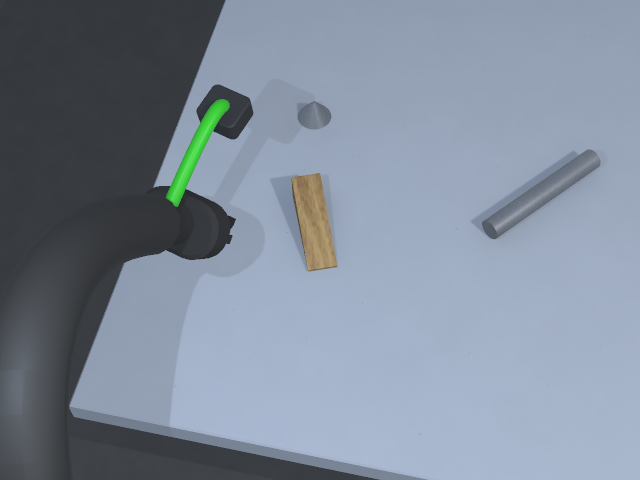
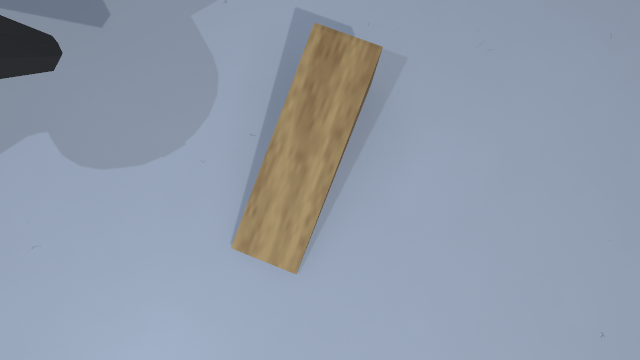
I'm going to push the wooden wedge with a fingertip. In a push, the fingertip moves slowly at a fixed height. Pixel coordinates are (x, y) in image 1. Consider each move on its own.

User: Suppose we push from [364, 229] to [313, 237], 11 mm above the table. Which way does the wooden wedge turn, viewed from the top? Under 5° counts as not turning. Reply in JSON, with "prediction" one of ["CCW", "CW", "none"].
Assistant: {"prediction": "CW"}

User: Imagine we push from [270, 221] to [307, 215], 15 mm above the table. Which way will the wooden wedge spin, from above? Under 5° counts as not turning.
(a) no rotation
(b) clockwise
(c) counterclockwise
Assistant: c

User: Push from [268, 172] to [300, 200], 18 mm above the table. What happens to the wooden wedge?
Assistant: It slides, and turns clockwise by about 10° (seen from above).

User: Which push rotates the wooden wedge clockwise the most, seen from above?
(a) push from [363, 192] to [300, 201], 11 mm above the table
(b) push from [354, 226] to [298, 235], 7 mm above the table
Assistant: (b)

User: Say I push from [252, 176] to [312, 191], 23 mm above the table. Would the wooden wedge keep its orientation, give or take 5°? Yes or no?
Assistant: No
